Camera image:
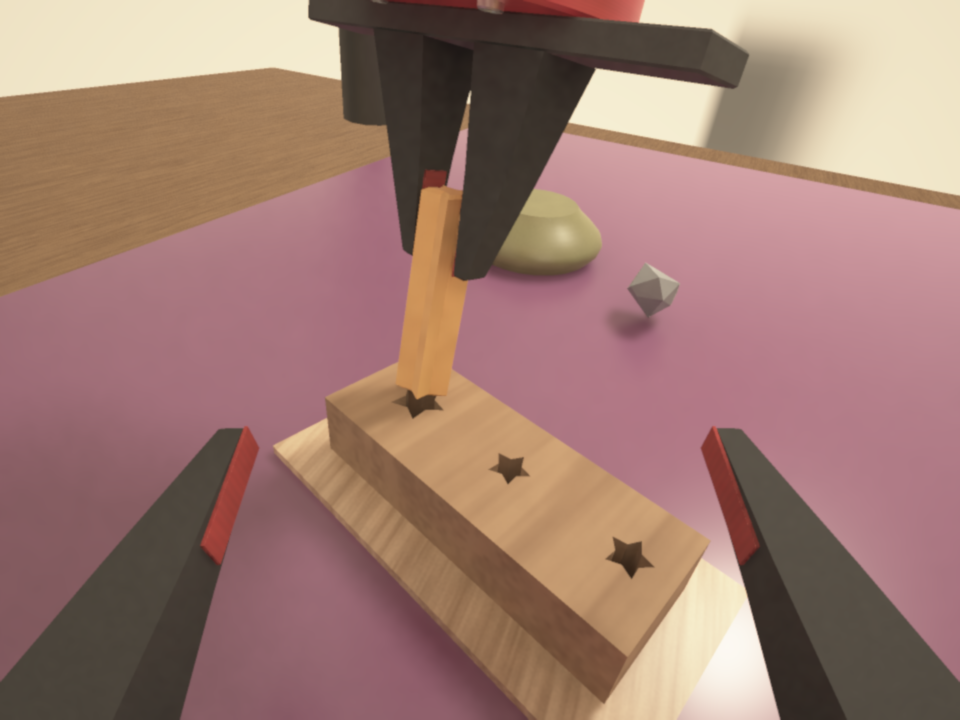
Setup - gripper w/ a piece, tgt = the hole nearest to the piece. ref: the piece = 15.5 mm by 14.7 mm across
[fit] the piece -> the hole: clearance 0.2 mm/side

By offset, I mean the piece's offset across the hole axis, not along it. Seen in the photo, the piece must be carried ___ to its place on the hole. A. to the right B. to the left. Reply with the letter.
B
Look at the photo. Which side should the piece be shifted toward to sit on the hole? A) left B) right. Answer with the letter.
A
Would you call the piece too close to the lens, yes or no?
No
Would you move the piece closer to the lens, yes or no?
Yes
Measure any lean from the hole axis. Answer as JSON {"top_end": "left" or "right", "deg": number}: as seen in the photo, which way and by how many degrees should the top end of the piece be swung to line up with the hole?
{"top_end": "left", "deg": 7}
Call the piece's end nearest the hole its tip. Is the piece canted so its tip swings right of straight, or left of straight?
Left
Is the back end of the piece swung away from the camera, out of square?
Yes
